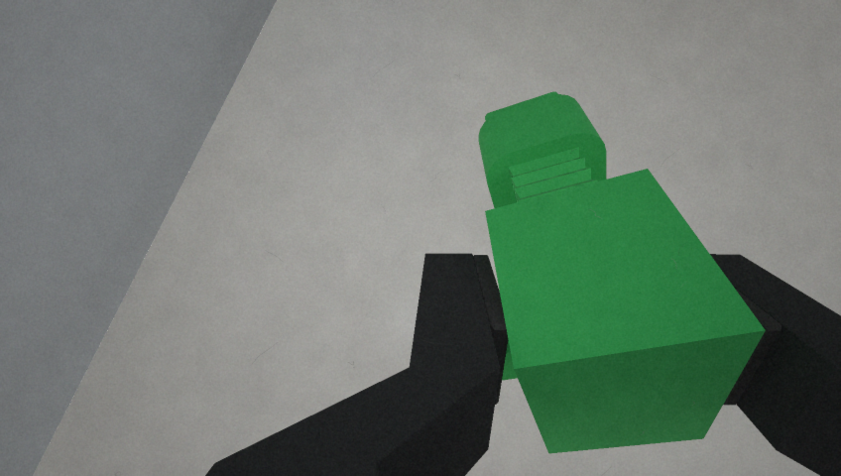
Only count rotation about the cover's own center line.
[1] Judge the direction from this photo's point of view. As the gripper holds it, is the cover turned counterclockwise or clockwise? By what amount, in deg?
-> counterclockwise, 20.3°

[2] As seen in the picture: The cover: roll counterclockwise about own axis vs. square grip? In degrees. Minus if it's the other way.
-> 20.3

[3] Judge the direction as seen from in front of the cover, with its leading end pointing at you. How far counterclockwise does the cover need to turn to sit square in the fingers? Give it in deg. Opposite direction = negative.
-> 20.3
